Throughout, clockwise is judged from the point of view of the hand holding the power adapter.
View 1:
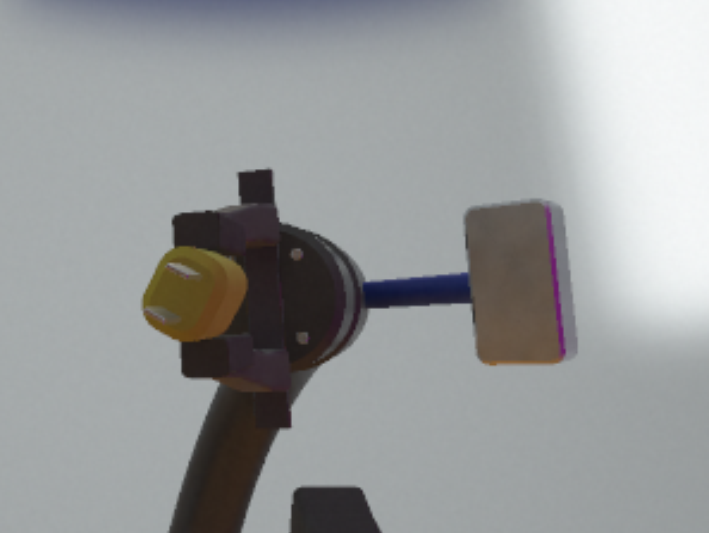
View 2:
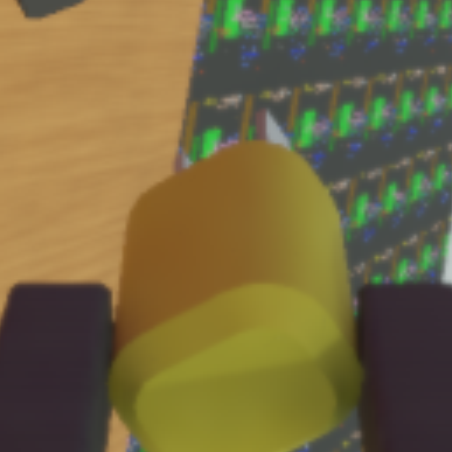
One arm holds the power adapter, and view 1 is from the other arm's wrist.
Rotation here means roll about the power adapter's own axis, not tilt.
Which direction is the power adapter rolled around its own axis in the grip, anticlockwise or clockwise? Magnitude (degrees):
31° anticlockwise
